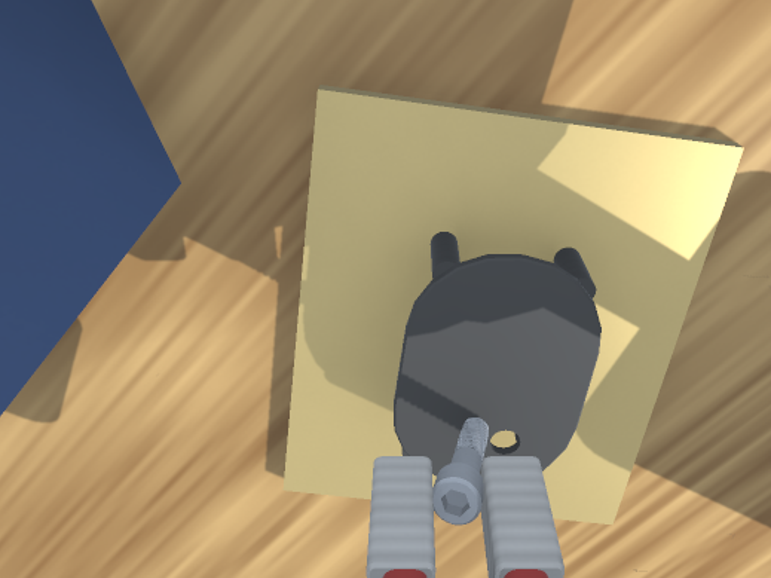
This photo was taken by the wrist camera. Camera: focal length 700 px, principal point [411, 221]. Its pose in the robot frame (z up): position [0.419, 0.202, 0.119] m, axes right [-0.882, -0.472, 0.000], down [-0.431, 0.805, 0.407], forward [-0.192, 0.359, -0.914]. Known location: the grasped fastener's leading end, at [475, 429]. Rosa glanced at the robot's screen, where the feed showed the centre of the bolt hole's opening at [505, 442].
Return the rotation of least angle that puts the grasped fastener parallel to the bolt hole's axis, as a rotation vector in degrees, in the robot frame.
[-7, -18, 0]
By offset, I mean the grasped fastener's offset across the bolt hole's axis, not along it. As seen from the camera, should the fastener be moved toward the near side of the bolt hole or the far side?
far
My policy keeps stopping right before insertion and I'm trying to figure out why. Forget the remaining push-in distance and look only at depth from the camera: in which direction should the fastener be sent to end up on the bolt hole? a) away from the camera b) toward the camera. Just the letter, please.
a
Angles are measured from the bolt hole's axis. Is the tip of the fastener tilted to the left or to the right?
The tip is tilted to the right.
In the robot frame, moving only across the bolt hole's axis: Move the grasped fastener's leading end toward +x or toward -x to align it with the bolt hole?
-x
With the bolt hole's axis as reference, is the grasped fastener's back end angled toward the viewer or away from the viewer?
Toward
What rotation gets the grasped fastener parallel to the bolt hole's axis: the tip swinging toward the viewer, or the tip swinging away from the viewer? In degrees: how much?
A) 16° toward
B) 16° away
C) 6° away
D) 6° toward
A
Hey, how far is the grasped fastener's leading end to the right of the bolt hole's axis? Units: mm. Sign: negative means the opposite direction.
-4.9
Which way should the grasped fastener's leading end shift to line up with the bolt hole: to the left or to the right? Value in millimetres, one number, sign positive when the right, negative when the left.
4.9
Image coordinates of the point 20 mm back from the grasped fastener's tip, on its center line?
[459, 487]
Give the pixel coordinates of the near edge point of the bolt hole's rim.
[503, 430]
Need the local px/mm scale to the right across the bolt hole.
5.4
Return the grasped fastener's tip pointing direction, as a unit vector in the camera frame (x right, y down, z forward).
[0.21, -0.16, 0.96]
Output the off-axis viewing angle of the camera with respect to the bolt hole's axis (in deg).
42°
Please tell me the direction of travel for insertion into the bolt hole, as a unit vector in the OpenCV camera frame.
[0.00, -0.41, 0.91]
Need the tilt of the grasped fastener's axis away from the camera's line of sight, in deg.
27°
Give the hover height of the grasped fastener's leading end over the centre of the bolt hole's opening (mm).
0.9 mm
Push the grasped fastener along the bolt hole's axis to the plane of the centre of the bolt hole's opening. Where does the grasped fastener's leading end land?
[475, 426]
